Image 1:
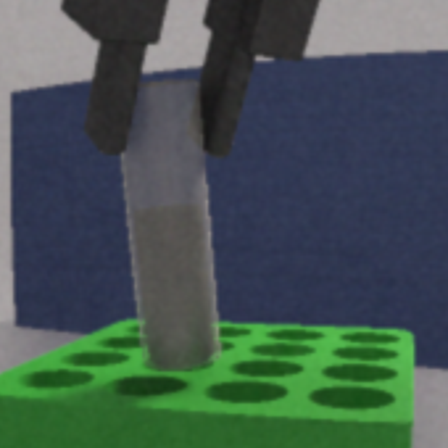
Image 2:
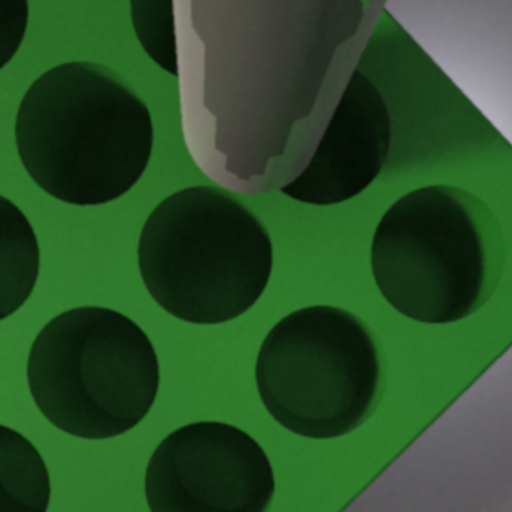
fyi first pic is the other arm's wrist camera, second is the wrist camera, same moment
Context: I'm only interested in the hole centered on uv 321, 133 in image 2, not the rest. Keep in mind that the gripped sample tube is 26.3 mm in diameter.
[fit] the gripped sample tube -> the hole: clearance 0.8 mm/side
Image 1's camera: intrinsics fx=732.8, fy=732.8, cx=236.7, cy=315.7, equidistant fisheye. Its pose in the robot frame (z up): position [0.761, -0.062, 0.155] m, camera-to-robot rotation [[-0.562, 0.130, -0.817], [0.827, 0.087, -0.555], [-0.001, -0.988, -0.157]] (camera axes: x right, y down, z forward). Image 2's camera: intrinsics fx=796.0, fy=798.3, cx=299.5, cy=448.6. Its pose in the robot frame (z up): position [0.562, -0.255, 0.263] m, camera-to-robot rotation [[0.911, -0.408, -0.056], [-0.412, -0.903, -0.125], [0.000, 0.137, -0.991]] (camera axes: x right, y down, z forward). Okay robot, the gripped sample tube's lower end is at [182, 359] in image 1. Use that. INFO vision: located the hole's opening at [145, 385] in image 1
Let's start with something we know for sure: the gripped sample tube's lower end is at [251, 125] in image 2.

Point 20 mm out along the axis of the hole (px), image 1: [144, 326]
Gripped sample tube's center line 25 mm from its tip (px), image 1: [174, 288]
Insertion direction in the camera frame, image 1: [0.00, 0.99, 0.16]
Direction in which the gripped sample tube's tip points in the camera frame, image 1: [0.07, 0.96, 0.27]
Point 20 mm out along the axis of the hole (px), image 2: [324, 104]
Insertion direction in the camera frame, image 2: [0.00, -0.14, 0.99]
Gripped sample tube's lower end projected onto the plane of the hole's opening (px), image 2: [253, 134]
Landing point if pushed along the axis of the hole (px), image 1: [182, 379]
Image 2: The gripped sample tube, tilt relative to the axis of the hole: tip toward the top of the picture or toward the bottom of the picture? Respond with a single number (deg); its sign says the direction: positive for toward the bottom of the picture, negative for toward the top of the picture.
3
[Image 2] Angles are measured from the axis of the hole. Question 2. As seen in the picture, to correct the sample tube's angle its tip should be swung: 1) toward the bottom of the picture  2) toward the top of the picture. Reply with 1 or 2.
2
